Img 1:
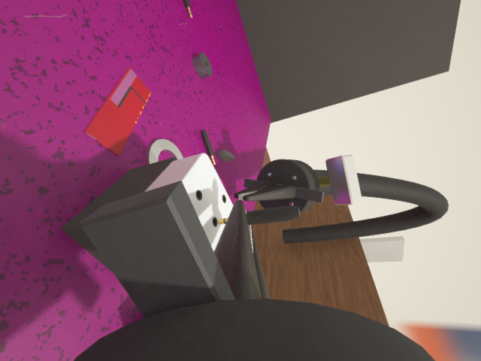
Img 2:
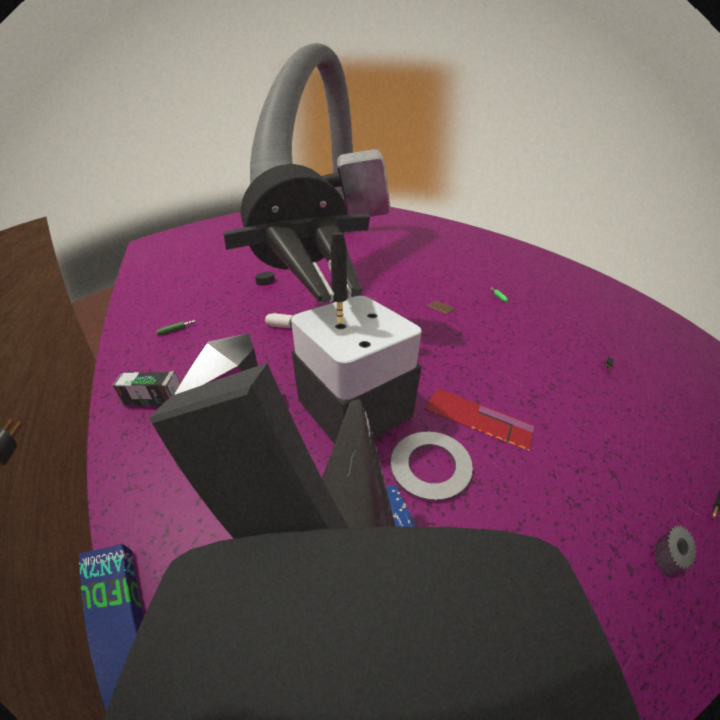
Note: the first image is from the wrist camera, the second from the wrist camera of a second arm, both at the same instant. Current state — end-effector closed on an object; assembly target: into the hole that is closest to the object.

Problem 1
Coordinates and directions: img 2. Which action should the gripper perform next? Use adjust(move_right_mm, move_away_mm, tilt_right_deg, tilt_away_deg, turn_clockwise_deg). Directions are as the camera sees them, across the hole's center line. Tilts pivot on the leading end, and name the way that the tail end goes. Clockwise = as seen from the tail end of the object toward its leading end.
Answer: adjust(0.2, -0.1, 0, 0, 0)
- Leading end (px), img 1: (218, 221)
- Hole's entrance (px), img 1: (215, 221)
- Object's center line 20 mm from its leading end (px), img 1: (248, 218)
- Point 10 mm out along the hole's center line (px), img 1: (229, 220)
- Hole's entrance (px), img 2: (340, 326)
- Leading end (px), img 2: (340, 322)
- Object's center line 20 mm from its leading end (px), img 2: (339, 288)
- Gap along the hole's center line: 2.7 mm
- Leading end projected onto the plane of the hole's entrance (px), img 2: (340, 326)
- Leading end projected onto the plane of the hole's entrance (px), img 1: (215, 222)
